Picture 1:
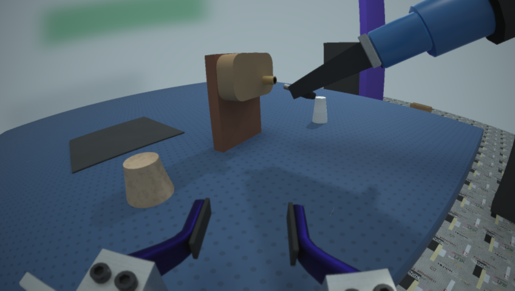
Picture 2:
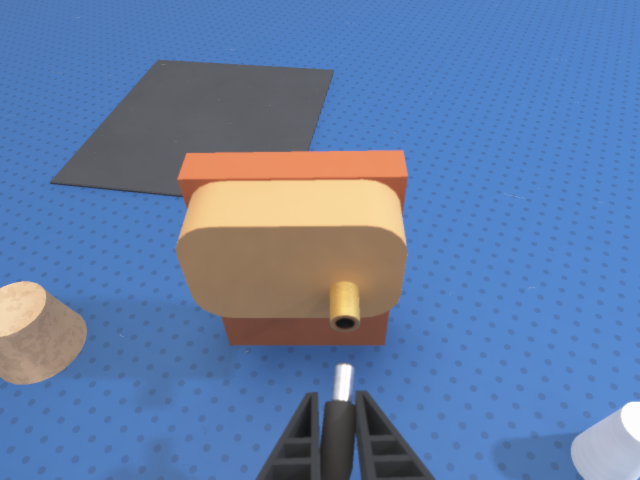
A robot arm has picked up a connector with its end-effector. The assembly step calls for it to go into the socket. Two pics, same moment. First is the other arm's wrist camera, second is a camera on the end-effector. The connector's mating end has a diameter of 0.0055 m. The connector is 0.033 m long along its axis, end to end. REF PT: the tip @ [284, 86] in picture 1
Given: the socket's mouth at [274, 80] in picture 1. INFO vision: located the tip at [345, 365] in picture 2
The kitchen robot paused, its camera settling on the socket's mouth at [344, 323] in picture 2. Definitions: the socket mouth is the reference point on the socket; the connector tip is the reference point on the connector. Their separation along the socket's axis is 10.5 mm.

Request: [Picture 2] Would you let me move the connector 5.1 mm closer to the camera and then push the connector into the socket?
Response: Not yet. Tilt the connector's rear end 7° right and 12° closer to the camera, pivoting on its tip. Then make that move, and slide it straight in.
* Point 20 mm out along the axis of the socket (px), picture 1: [293, 81]
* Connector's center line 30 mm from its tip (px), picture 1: [311, 95]
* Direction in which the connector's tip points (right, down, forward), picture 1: [-0.76, -0.40, 0.51]
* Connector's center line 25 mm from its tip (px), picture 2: [335, 461]
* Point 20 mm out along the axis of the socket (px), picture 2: [346, 388]
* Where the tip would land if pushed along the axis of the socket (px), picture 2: [344, 333]
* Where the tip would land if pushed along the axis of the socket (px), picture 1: [274, 85]
